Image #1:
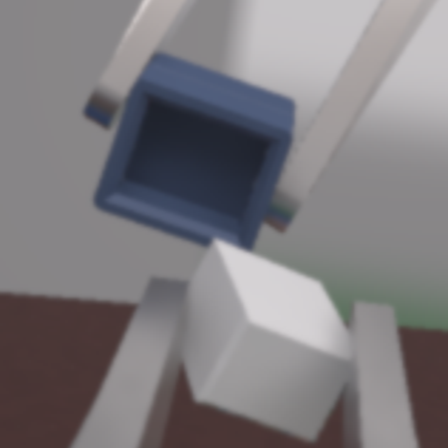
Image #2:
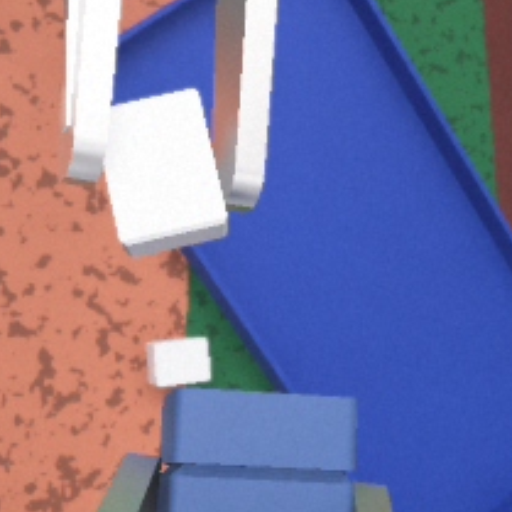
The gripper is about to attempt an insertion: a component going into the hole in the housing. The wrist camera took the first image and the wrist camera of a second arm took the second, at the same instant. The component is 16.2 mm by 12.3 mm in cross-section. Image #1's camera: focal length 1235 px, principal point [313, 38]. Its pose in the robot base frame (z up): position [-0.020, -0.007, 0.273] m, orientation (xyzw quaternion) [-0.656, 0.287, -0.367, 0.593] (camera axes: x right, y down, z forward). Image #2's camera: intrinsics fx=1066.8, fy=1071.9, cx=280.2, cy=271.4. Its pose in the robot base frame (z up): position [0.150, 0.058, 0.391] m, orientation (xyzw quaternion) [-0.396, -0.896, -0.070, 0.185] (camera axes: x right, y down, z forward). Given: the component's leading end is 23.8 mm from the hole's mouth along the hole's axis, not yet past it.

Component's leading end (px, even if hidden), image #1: [244, 297]
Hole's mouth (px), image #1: [192, 170]
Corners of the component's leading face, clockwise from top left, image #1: [215, 243], [311, 282], [272, 350], [176, 313]
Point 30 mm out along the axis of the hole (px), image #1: [168, 236]
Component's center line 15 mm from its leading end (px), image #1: [269, 354]
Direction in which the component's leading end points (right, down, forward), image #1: [-0.26, -0.26, 0.93]
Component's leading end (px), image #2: [177, 241]
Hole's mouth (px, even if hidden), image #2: [255, 398]
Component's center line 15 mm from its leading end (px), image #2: [156, 148]
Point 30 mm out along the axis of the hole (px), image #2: [265, 198]
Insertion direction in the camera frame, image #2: [-0.04, 0.98, -0.20]
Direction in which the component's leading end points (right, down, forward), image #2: [0.23, 0.96, -0.14]
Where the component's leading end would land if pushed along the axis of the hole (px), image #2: [167, 396]
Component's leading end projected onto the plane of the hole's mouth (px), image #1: [254, 238]
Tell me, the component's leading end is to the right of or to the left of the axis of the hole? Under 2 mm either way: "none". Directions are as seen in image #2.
Left
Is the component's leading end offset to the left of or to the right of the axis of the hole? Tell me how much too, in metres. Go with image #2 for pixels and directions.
0.0130 m left
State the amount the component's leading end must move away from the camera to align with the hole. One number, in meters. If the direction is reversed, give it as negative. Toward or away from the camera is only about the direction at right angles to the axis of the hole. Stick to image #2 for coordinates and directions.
-0.0051
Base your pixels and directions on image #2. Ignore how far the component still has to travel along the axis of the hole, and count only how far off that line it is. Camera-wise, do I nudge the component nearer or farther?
nearer
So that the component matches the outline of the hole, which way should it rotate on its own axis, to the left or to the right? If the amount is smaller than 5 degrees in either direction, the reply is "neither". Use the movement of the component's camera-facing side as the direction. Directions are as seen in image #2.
Right
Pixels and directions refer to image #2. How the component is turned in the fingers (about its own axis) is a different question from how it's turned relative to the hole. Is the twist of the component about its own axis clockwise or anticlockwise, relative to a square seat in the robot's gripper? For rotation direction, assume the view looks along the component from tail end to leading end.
Clockwise
